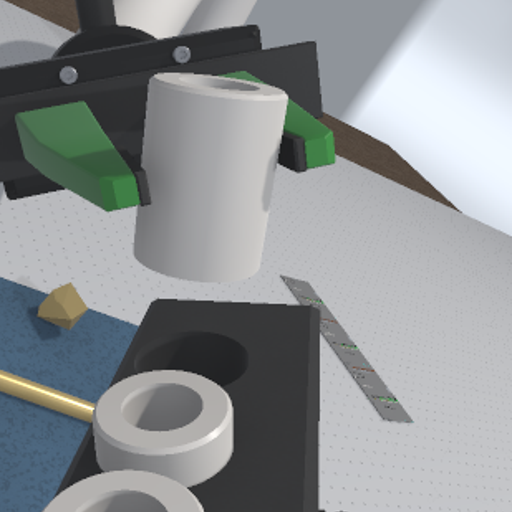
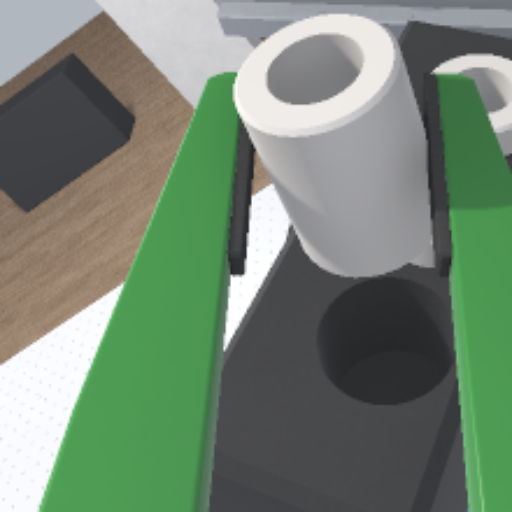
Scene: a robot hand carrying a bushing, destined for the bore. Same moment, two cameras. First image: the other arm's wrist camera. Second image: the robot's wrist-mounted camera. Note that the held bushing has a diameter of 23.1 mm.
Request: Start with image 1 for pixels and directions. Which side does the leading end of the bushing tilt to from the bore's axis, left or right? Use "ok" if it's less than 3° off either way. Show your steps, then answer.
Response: Leading end at (196, 257)
30 mm back along its center line: (218, 89)
If it were straight, that would be at (190, 89)
The difference has a component of 28.5 px right
At about 6.07 px/mm, that's 28.5 / 6.07 = 4.7 mm
Its rear end leans asin(4.7 / 30) = 9° that way, so its leading end points left
So: Left
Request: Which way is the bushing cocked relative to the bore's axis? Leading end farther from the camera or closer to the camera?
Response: Closer
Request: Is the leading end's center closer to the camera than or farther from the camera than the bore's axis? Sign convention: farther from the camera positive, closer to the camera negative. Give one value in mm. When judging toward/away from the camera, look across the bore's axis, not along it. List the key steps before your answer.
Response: Image 1: leading end at (196, 257), bore at (191, 359)
Image 2: leading end at (370, 212), bore at (386, 337)
Let g be the gap along the axis, d the offset away from image 1's camera, and s the offset to the right in image 1
s ≈ 1.7 mm
In image 1 it looks 18.5 mm out along the axis: 0.85 g + 0.52 d = 18.5
In image 2 it looks 18.2 mm out along the axis: 0.53 g - 0.81 d + 0.24 s = 18.2
Solving: g = 25.1 mm, d = -5.5 mm
So: -5.5
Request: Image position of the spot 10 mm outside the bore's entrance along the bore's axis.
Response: (189, 316)
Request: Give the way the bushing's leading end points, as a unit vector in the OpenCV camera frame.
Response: [-0.12, 0.92, 0.37]
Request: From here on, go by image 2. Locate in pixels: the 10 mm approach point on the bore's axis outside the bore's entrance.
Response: (382, 302)
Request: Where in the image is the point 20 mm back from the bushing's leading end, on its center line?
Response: (336, 123)
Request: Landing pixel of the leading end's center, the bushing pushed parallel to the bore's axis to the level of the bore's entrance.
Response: (382, 306)
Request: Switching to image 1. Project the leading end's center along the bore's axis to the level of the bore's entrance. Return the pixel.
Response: (200, 374)
